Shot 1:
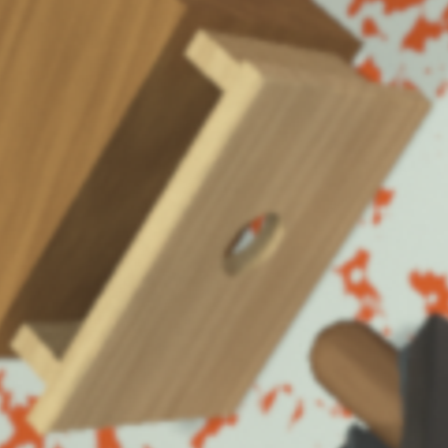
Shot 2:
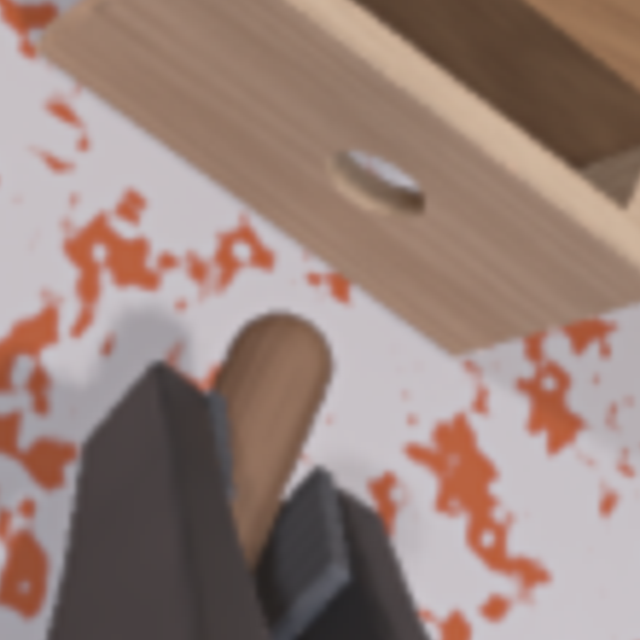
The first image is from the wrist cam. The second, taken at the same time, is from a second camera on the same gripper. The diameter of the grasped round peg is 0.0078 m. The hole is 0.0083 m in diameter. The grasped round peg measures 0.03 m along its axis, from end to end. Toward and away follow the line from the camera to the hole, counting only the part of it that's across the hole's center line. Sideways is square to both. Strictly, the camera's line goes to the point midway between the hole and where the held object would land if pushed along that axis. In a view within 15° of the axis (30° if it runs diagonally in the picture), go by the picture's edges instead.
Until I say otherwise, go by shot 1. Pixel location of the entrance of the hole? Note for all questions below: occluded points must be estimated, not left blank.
(253, 244)
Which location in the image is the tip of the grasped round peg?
(321, 336)
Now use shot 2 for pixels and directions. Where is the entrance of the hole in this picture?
(375, 185)
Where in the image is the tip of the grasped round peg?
(299, 320)
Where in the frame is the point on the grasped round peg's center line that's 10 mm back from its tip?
(247, 441)
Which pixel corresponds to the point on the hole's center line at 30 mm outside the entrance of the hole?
(198, 524)
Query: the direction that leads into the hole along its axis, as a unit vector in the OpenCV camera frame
[0.44, -0.78, 0.45]
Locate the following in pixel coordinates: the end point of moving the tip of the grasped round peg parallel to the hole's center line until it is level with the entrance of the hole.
(376, 172)
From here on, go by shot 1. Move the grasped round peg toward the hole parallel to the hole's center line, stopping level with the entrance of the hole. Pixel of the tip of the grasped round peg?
(237, 252)
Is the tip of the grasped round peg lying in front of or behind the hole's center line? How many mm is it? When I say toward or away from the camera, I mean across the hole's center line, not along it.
in front, 1 mm
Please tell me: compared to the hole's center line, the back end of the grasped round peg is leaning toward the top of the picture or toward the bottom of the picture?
up
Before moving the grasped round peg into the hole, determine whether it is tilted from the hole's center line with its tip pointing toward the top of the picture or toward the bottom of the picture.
down
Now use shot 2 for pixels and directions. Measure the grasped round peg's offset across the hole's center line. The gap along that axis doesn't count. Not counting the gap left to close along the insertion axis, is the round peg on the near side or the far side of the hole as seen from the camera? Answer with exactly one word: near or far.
near
